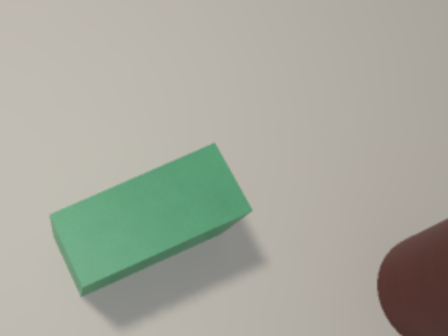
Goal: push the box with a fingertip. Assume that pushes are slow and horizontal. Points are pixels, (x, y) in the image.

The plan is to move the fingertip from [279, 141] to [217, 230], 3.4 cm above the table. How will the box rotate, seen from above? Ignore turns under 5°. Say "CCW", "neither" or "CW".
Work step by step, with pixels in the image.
In the image, it goes mostly down.
The center of mass is at [143, 225]. Projected to the push's height, it's at [148, 216].
The push's line passes right of the center of mass.
Pushing down, right of the center of mass, turns it clockwise.
Answer: CW
